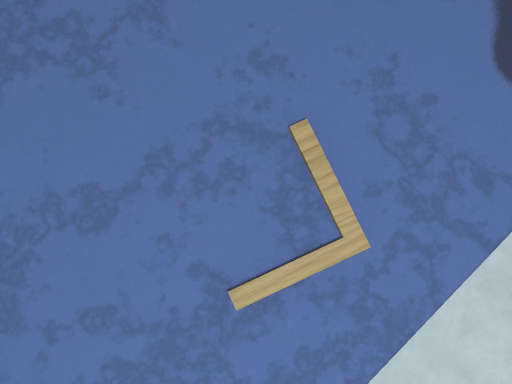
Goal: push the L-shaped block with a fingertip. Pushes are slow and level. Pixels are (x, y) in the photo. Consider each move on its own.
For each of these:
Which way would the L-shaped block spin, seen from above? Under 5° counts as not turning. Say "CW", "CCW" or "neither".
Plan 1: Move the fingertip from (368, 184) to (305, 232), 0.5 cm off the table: neither
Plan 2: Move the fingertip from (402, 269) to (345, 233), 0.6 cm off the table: CCW
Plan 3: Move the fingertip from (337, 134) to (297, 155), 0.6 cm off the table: CCW
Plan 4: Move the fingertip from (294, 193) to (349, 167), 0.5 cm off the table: CW
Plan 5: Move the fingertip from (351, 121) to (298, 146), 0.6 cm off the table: CCW
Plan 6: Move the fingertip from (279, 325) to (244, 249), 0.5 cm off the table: CW
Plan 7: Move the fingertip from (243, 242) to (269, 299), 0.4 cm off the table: CCW
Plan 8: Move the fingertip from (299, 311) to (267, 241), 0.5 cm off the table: CW
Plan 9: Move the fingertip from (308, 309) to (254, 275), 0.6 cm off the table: CW
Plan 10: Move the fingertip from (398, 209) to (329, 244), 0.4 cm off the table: CW
